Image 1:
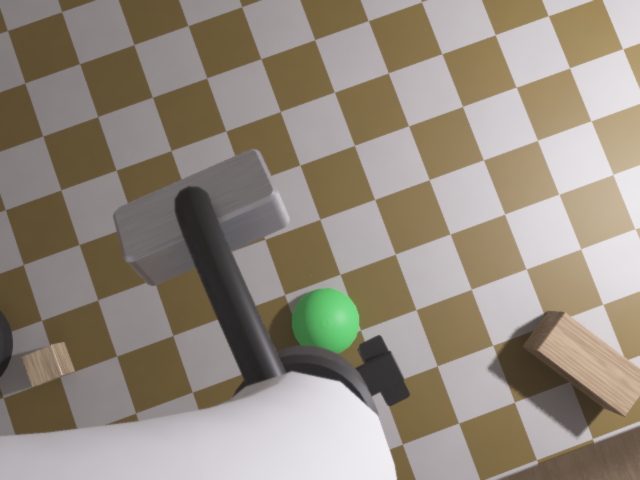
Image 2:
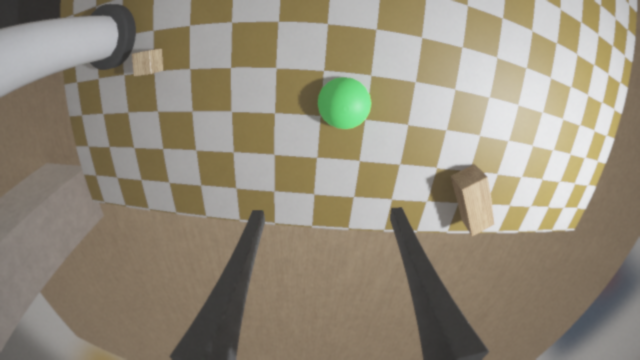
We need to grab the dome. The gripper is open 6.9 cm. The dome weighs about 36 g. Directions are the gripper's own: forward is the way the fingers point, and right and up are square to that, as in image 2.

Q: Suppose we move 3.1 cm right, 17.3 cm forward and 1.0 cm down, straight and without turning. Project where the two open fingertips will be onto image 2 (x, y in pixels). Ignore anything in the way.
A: (322, 131) and (383, 130)

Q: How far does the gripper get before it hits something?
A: All the way

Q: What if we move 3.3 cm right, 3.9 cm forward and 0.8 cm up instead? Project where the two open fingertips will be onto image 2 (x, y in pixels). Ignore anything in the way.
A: (324, 169) and (426, 167)

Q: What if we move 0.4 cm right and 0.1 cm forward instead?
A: (271, 214) and (396, 211)
